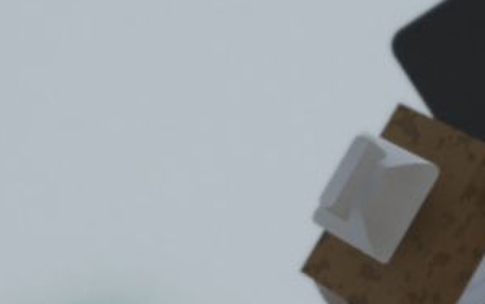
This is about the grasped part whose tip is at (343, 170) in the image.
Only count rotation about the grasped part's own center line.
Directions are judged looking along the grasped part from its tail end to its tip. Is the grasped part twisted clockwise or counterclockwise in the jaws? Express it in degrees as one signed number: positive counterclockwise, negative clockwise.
-29.9
